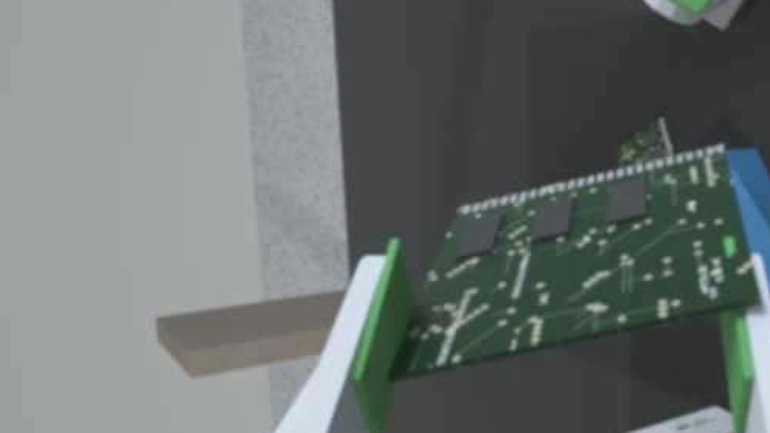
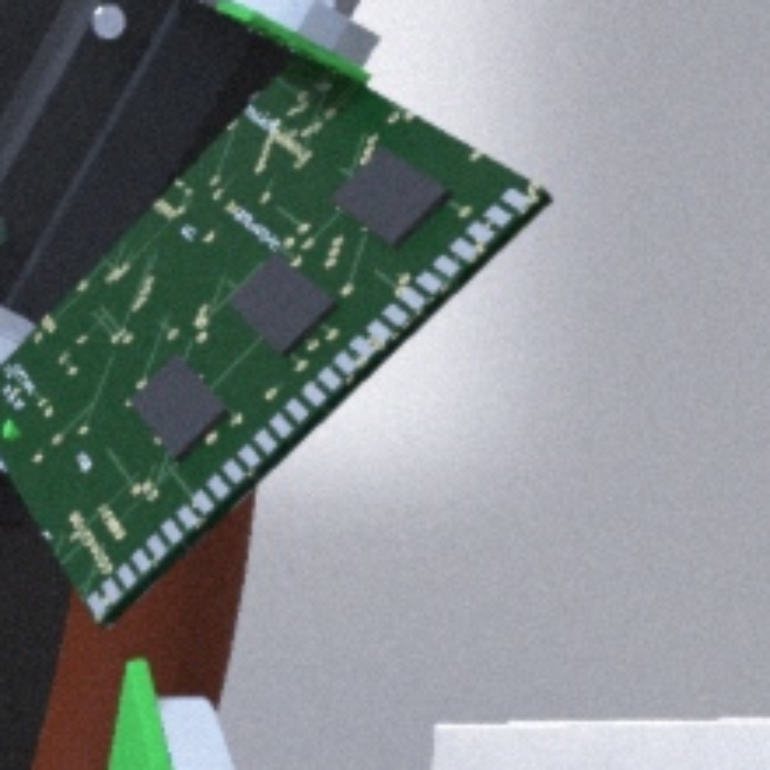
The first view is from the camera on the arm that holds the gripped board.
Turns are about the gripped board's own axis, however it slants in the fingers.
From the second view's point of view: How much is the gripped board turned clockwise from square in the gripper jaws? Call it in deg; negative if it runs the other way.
15
